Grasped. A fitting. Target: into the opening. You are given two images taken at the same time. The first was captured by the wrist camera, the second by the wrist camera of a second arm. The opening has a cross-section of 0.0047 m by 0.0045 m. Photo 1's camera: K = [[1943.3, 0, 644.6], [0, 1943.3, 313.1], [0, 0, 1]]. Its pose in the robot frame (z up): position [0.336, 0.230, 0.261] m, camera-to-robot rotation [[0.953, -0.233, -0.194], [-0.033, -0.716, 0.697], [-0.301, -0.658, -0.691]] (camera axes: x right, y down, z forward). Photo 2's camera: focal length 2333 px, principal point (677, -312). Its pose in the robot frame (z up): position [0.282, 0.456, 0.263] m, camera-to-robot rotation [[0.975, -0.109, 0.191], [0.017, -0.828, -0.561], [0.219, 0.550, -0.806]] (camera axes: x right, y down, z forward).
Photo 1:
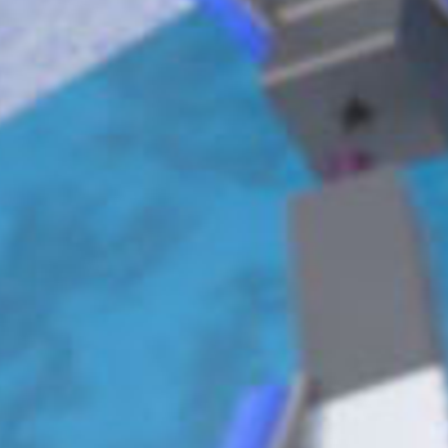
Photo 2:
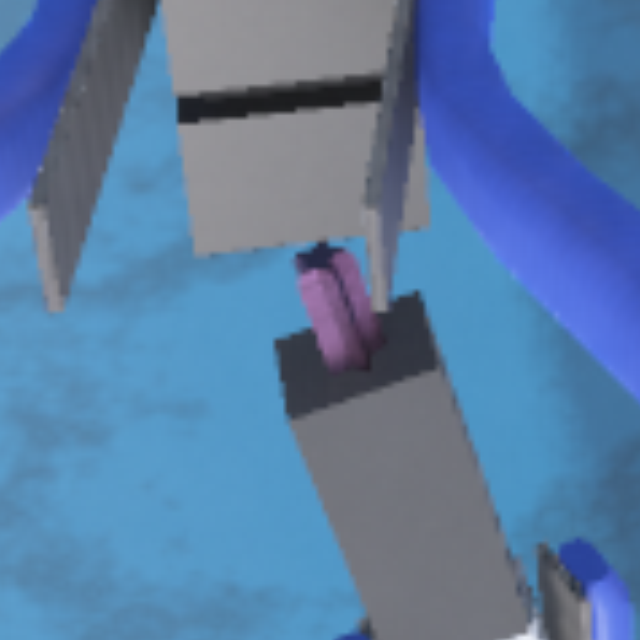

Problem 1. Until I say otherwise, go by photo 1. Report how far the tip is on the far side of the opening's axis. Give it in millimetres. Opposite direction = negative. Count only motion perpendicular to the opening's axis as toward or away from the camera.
-0.1
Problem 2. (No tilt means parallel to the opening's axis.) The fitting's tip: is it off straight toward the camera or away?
Away, by 4°.
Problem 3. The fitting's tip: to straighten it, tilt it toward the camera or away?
Toward, by 4°.
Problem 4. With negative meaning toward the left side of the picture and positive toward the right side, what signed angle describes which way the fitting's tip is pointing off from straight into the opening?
-11°
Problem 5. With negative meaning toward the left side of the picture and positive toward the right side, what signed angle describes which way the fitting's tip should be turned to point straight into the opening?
+11°
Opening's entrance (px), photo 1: (358, 118)
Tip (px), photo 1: (348, 157)
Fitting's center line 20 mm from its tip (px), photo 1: (367, 302)
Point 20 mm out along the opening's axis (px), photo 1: (326, 262)
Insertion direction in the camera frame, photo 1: [0.00, -0.63, 0.78]
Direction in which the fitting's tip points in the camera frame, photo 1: [-0.19, -0.60, 0.77]
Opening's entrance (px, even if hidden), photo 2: (310, 175)
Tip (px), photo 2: (318, 257)
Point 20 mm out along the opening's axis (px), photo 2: (337, 434)
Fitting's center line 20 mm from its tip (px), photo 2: (403, 481)
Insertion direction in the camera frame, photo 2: [-0.01, -0.89, -0.46]
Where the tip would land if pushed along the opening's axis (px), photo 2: (310, 176)
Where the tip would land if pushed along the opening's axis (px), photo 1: (357, 117)
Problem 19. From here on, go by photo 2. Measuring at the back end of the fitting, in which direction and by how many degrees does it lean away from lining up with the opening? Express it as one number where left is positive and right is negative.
-11°
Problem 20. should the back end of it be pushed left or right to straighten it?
left
